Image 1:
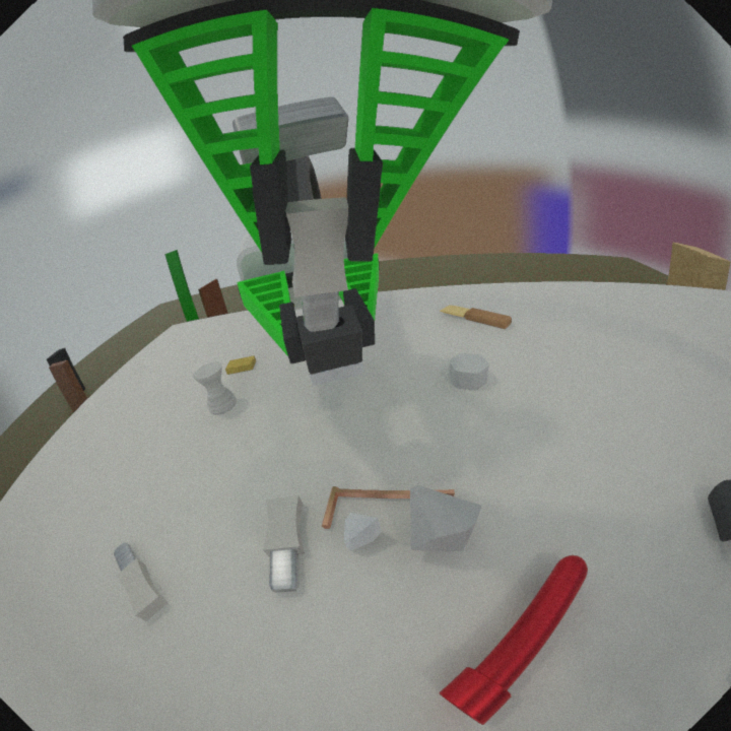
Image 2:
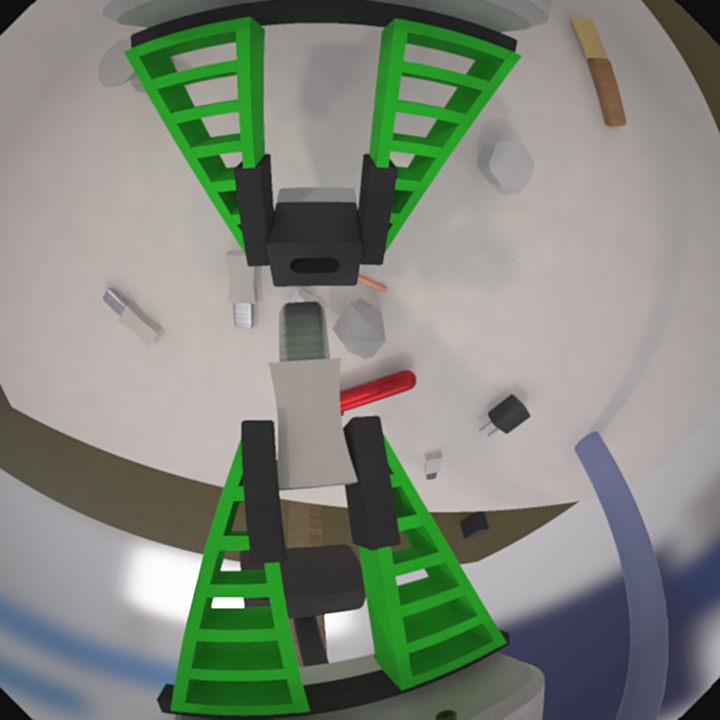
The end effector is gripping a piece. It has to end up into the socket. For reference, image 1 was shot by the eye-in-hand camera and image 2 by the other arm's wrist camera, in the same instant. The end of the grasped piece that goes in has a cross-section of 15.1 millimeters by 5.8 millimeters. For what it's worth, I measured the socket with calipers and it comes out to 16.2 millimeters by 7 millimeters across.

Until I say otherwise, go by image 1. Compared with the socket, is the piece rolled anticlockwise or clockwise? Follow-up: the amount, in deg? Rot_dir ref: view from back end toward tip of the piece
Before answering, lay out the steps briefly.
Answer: Across its tip, its midline runs from (307, 328) to (335, 324)
Matched to the socket, that would run from (307, 328) to (335, 323)
So it's rolled about 2° clockwise
=> Clockwise, 2°
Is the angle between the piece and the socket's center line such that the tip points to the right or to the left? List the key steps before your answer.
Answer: Tip at (321, 326)
50 mm back along its center line: (317, 221)
If it were straight, that would be at (306, 221)
The difference has a component of 10.7 px to the right
At about 3.05 px/mm, that's 10.7 / 3.05 = 3.5 mm
Its back end leans asin(3.5 / 50) = 4° that way, so its tip points to the left
=> Left
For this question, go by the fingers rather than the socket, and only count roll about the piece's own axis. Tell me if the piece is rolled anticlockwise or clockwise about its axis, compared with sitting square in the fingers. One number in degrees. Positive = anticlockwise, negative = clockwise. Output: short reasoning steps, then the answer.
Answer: Across its tip, its midline runs from (307, 328) to (335, 324)
Square in the fingers, that would run from (307, 326) to (335, 325)
So it's rolled about 9° anticlockwise
=> 9
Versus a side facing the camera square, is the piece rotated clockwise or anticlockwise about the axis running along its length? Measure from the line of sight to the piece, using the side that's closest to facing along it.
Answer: Anticlockwise
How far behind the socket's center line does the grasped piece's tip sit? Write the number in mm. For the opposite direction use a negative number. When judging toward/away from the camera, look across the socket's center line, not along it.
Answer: -10.1
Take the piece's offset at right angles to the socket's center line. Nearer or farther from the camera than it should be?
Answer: nearer
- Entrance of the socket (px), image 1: (328, 323)
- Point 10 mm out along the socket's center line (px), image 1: (326, 308)
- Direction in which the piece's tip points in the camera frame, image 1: [-0.06, 0.60, 0.80]
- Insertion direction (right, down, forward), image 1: [0.01, 0.59, 0.80]
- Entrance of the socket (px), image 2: (314, 265)
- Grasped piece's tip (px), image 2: (301, 306)
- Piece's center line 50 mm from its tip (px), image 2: (313, 463)
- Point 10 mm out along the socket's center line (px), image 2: (314, 288)
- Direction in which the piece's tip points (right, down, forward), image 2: [-0.14, -0.89, 0.44]
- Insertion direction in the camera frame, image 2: [-0.07, -0.88, 0.46]
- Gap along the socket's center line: 9.1 mm
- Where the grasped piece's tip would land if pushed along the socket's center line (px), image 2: (302, 285)
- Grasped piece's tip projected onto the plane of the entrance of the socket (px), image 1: (323, 340)
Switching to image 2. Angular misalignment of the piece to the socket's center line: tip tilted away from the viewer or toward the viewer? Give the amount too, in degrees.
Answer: Toward, 1°
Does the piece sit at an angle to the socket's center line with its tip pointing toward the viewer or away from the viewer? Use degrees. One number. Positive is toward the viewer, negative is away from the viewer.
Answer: 1
